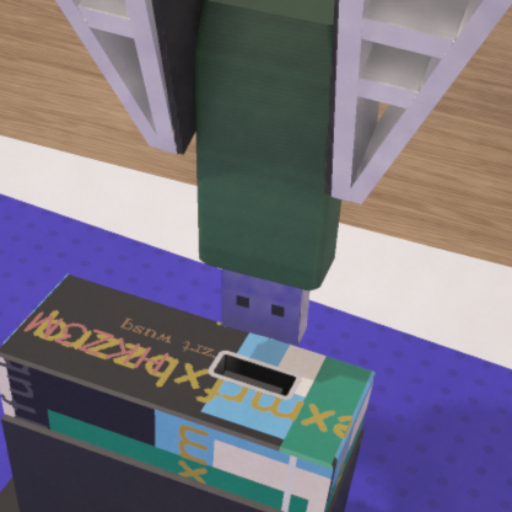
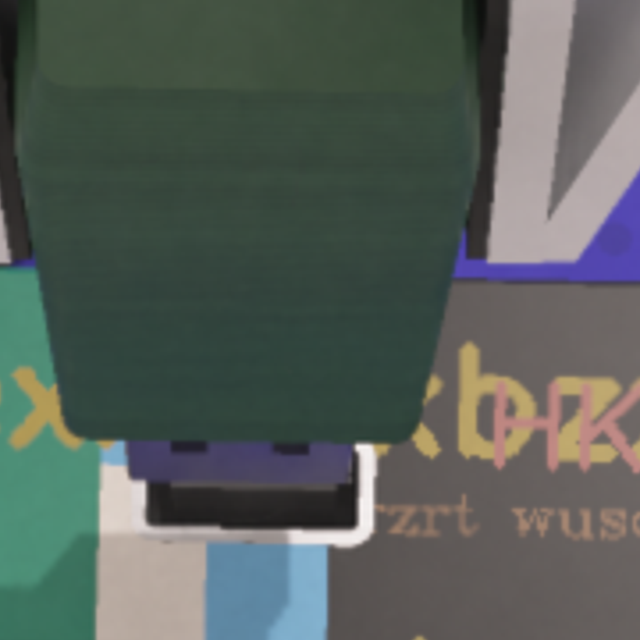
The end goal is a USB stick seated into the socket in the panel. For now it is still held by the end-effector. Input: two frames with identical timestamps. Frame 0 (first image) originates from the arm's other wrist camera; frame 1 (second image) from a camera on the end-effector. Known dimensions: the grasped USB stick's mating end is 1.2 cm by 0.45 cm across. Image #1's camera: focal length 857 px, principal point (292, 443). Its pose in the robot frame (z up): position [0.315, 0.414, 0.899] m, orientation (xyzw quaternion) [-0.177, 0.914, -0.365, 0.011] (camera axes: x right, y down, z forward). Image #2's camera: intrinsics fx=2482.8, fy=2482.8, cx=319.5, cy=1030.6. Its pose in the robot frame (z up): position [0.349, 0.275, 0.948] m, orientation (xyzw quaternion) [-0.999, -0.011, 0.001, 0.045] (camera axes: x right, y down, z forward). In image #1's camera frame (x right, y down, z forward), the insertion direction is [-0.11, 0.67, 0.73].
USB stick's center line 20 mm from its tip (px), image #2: (243, 291)
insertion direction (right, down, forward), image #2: [0.00, 0.09, 1.00]
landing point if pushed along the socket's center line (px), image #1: (258, 373)
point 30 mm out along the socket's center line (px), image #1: (272, 207)
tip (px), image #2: (239, 443)

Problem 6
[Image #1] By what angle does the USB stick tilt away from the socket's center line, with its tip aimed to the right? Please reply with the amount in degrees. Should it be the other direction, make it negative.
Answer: +3

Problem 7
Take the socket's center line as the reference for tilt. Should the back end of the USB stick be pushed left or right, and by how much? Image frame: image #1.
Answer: Right, 3°
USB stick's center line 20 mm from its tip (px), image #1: (269, 210)

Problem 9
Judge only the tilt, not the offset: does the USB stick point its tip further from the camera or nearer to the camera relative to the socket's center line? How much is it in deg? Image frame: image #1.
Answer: 1° further
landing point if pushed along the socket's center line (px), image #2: (244, 496)
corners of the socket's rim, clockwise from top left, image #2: (146, 444), (361, 449), (359, 532), (144, 527)
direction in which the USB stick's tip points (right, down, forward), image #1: [-0.06, 0.67, 0.74]
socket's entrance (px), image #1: (255, 374)
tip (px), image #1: (264, 327)
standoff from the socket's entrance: 9.5 mm
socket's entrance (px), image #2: (252, 488)

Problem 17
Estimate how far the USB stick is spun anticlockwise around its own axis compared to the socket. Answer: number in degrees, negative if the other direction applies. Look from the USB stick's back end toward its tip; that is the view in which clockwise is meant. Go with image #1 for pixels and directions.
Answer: +1
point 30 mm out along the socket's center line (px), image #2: (235, 287)
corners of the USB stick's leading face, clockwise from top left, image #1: (231, 308), (306, 328), (297, 346), (220, 326)
